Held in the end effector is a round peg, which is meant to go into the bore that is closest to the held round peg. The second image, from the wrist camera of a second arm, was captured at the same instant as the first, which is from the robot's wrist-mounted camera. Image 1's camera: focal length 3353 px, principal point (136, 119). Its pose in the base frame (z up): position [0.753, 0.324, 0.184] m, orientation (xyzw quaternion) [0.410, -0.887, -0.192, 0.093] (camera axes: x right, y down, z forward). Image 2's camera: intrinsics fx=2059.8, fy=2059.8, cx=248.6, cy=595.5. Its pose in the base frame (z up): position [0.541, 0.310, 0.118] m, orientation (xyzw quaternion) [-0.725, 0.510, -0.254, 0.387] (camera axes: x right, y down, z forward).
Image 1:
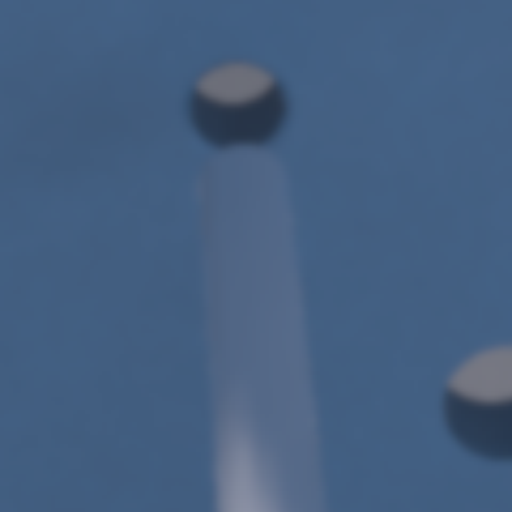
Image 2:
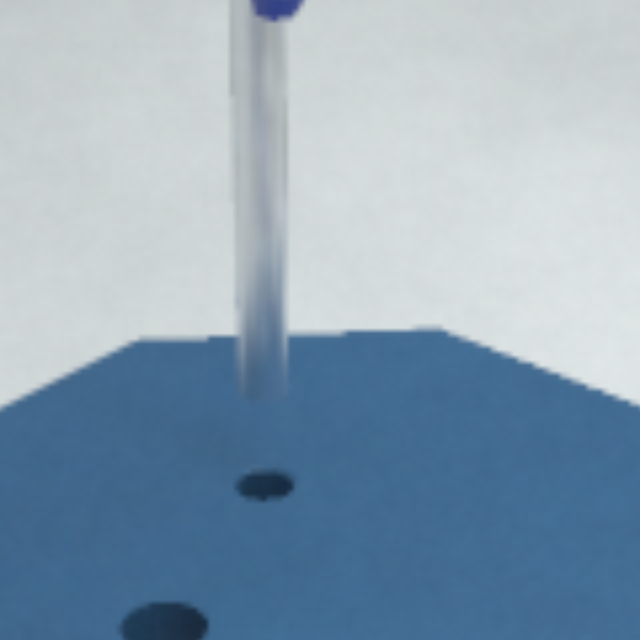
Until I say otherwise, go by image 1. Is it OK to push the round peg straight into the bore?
Yes. It's lined up and straight, so slide it straight in.
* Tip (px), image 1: (242, 184)
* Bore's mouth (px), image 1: (237, 111)
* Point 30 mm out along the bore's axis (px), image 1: (260, 381)
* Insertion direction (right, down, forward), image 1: [-0.01, -0.42, 0.91]
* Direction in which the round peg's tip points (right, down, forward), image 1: [-0.01, -0.41, 0.91]
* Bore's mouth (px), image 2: (264, 482)
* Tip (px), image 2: (263, 390)
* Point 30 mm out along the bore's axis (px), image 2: (256, 176)
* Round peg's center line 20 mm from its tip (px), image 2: (260, 180)
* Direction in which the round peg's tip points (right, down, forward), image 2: [0.02, 0.82, 0.57]
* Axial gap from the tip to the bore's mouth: 9.6 mm
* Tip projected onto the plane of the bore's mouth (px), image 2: (266, 481)
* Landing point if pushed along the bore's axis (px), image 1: (236, 107)
